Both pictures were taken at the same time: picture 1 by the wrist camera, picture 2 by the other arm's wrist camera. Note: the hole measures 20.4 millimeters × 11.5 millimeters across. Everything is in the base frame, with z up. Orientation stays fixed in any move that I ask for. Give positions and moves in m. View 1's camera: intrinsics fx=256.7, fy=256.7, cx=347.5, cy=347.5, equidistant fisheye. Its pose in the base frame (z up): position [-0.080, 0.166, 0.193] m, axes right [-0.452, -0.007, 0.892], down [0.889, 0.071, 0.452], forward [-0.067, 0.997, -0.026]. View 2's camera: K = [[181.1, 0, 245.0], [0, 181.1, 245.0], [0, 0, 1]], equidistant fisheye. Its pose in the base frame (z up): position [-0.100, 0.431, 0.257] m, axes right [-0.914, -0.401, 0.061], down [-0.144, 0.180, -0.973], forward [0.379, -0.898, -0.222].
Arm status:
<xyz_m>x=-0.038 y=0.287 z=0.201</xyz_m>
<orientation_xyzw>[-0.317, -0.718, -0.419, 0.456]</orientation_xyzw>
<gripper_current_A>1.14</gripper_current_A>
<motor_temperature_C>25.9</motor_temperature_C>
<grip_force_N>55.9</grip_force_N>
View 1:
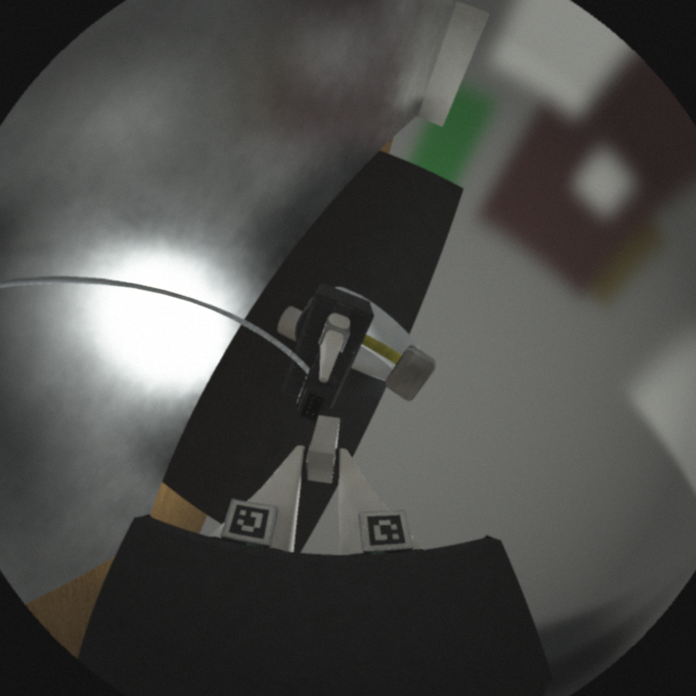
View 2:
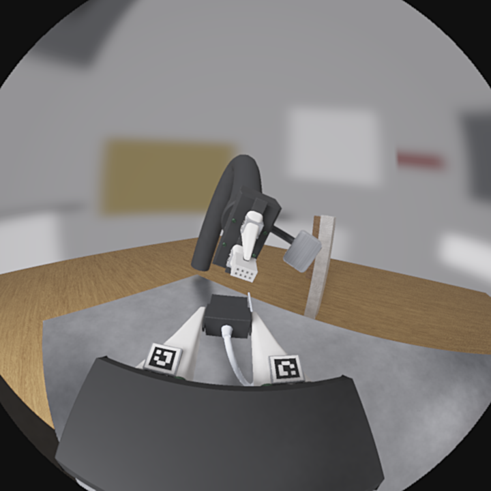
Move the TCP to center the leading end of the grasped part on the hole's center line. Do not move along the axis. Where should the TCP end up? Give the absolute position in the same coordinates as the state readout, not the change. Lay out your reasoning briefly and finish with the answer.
Now at x=-0.038 y=0.287 z=0.201
Move by x=0.011 y=0.003 z=-0.008
x: -0.038 + 0.011 = -0.027
y: 0.287 + 0.003 = 0.290
z: 0.201 - 0.008 = 0.193
Final answer: x=-0.027 y=0.290 z=0.193

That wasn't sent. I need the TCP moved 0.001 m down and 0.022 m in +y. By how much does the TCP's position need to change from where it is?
x=0.000 y=0.022 z=-0.001
